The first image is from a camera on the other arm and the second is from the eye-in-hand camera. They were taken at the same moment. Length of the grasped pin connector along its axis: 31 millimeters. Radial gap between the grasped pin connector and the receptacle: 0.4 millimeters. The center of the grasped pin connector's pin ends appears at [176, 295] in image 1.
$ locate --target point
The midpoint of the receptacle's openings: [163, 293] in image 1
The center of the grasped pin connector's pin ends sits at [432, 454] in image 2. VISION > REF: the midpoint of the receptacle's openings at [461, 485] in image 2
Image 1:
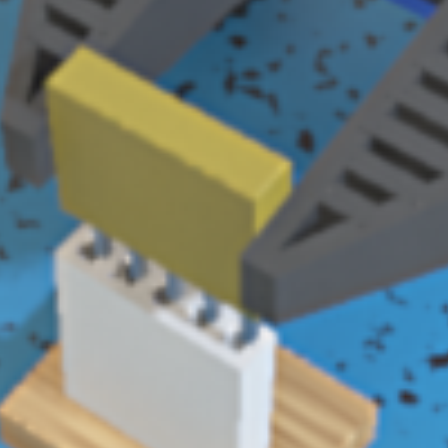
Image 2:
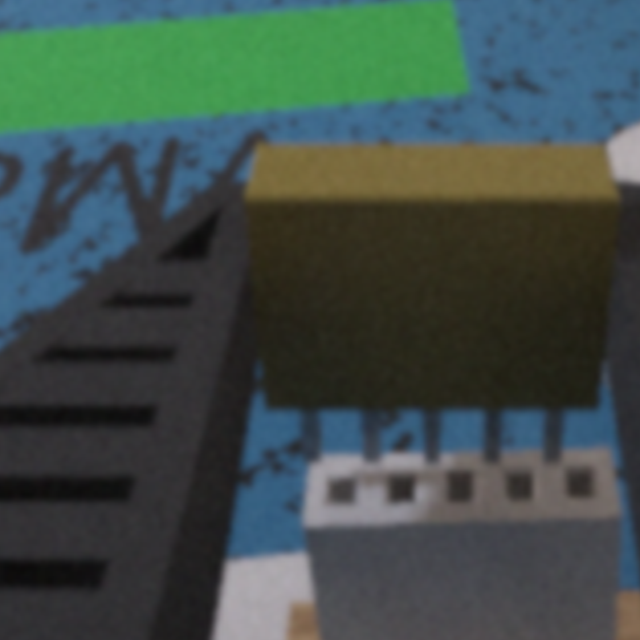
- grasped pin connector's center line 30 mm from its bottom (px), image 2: [432, 177]
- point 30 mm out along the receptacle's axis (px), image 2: [448, 214]
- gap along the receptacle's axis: 3 mm
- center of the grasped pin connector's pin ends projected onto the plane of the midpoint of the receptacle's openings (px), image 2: [433, 477]
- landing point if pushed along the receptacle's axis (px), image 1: [176, 309]
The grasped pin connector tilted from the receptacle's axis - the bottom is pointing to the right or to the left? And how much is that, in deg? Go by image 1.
right, 2 degrees
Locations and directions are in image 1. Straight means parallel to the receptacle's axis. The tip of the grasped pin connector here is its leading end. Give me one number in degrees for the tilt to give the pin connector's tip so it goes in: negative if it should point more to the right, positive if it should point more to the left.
+2°
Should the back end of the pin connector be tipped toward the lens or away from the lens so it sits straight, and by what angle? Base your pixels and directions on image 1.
Toward the lens, 2°
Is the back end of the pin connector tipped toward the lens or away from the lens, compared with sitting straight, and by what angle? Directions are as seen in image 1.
Away from the lens, 2°
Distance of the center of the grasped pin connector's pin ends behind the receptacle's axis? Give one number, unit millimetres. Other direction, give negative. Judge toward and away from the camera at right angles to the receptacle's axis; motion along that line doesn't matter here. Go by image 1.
-2
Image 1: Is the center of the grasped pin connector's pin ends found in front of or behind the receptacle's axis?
in front
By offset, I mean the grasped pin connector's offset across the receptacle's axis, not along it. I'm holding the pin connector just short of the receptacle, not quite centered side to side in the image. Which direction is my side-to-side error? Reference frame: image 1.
Rightward.
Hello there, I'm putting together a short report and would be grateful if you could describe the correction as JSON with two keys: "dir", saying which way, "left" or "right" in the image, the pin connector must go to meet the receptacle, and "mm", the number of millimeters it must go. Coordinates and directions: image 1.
{"dir": "left", "mm": 1}
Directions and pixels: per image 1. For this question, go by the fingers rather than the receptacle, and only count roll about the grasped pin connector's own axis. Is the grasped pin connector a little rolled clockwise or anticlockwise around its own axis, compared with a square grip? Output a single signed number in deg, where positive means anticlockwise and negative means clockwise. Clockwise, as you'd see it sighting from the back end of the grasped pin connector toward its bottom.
0
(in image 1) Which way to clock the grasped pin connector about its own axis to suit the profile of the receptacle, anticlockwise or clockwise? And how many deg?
0 degrees
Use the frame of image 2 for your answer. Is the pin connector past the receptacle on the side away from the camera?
Yes
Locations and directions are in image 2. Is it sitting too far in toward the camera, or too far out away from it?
Too far out away from it
